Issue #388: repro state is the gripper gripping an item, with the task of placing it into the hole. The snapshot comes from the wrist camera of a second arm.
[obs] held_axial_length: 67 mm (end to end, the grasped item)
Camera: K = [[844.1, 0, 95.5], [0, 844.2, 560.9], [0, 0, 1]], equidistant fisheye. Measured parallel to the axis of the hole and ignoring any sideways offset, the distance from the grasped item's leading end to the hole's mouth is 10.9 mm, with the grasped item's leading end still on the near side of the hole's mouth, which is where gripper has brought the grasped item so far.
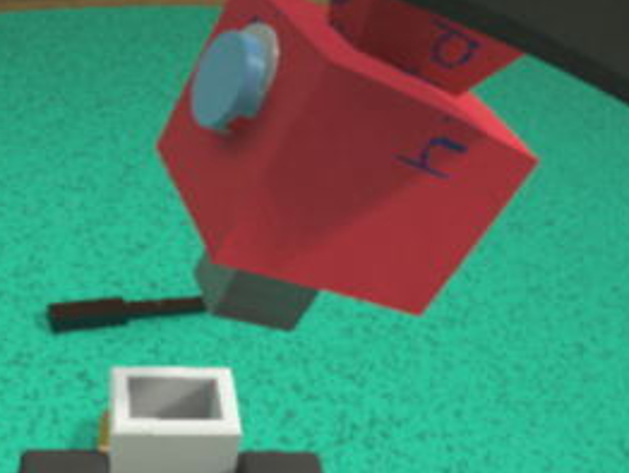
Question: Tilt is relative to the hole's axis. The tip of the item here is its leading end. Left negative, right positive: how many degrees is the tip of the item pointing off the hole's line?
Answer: -20°

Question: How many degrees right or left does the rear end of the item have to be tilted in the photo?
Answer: 20° left.

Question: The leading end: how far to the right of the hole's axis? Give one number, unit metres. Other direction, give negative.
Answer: 0.005

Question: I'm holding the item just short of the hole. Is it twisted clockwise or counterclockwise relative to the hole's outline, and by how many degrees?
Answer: Counterclockwise, 12 degrees.
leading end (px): [241, 303]
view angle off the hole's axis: 48°
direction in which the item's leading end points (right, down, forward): [-0.35, 0.55, 0.76]
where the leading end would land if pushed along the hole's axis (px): [226, 404]
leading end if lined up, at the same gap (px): [182, 295]
